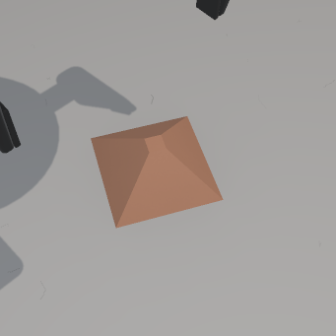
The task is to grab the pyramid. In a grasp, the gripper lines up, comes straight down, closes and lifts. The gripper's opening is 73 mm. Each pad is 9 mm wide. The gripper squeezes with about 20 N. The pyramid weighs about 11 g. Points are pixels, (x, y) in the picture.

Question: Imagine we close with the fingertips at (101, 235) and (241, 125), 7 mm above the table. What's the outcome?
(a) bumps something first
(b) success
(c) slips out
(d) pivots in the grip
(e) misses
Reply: c
